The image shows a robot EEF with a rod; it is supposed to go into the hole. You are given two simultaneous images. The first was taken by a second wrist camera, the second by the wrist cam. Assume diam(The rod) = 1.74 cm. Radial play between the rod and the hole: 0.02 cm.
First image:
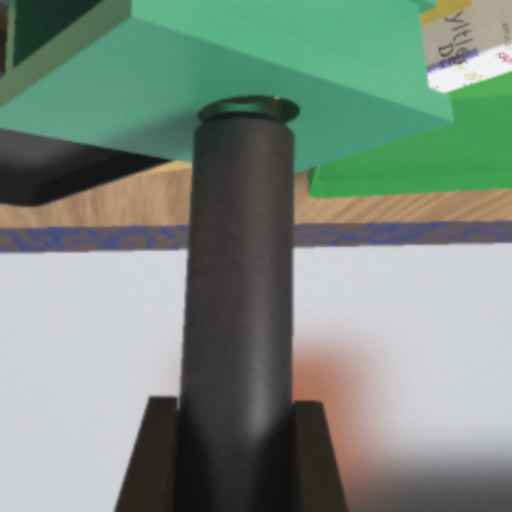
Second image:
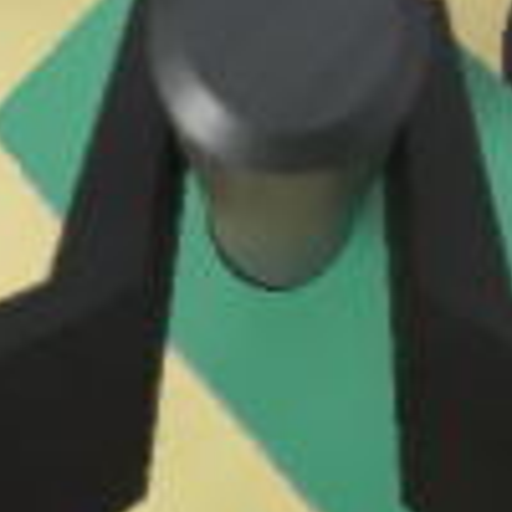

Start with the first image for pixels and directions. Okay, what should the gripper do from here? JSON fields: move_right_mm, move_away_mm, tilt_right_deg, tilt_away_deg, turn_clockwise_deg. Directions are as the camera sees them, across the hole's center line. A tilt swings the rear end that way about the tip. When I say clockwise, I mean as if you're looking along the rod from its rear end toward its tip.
{"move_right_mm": 0.8, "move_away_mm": -0.1, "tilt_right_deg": 5, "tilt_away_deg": 0, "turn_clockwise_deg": 0}
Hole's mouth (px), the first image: (249, 114)
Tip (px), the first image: (244, 124)
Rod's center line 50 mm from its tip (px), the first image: (234, 434)
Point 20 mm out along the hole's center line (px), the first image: (255, 227)
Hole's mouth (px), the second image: (278, 206)
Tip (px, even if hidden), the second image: (283, 204)
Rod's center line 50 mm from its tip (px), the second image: (286, 133)
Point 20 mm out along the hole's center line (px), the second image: (263, 183)
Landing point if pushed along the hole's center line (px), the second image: (285, 206)
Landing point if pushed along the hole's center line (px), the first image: (244, 114)
